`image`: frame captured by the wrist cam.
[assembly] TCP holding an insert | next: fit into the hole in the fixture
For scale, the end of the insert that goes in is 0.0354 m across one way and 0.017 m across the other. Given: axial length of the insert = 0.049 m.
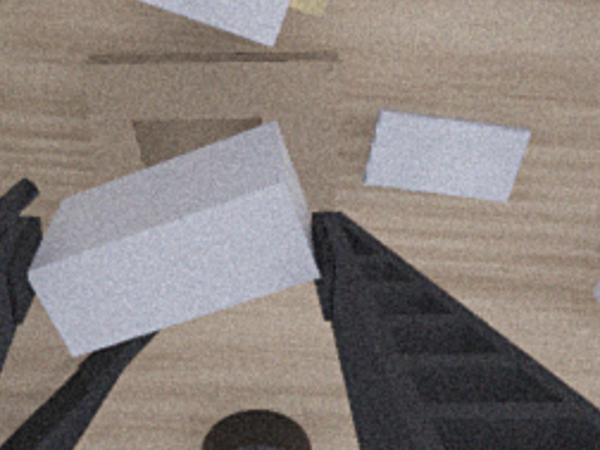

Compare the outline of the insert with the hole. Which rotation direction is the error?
Counterclockwise
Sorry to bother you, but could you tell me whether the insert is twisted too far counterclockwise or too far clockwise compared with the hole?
Counterclockwise
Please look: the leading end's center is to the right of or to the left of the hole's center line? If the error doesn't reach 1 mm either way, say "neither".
Left
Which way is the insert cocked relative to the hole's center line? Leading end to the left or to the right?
Right
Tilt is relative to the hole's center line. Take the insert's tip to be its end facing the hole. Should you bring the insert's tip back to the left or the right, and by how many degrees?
The left, 2°
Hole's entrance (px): x=197, y=150
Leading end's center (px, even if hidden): x=186, y=185
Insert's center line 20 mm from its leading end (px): x=181, y=217
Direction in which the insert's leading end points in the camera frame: [0.04, -0.46, 0.89]
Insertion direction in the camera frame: [0.00, -0.46, 0.89]
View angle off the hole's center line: 19°
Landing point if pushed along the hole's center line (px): x=189, y=150
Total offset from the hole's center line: 2 mm
